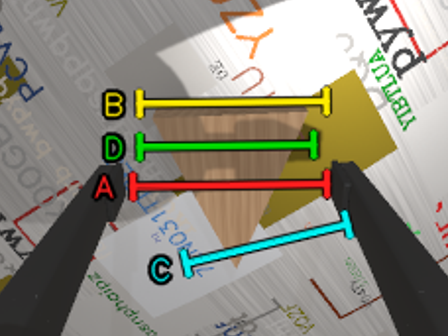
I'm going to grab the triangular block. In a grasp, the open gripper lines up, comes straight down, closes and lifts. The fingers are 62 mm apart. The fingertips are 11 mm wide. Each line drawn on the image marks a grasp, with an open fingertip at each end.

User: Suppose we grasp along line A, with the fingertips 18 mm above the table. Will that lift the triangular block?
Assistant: No
